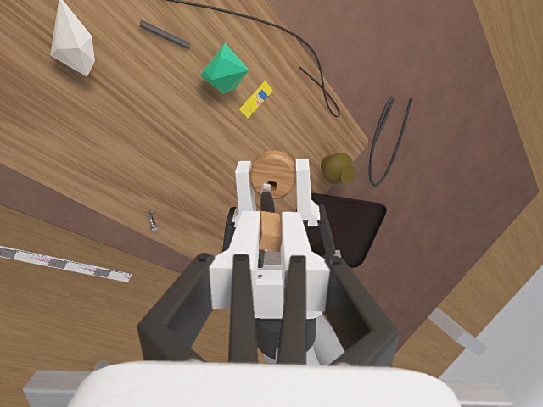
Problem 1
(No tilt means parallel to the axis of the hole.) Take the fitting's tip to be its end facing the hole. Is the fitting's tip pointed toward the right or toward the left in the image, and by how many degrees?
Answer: Toward the left, 5°
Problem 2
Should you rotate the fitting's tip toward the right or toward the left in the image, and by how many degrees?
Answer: Toward the right, 5°
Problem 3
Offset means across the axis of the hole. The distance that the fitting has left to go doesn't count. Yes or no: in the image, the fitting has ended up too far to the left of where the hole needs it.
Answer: Yes
